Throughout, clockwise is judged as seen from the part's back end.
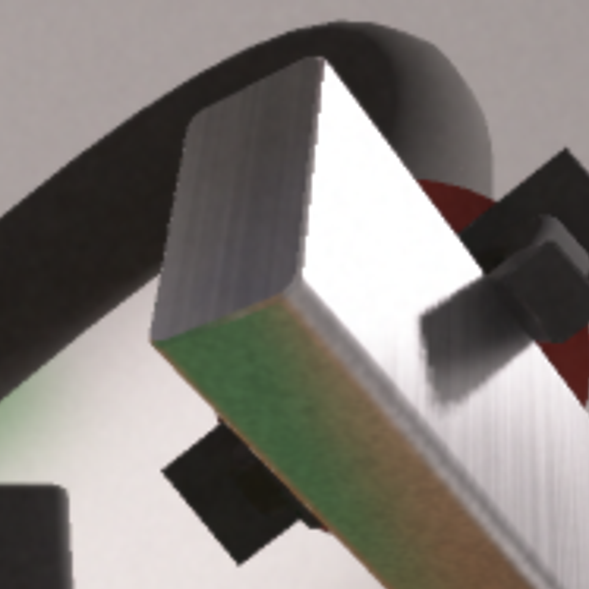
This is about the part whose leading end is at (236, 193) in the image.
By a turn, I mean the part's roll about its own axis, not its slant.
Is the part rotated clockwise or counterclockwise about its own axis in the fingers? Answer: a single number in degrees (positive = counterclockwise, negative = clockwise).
30
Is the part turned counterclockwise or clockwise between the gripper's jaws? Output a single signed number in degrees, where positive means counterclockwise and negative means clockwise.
30
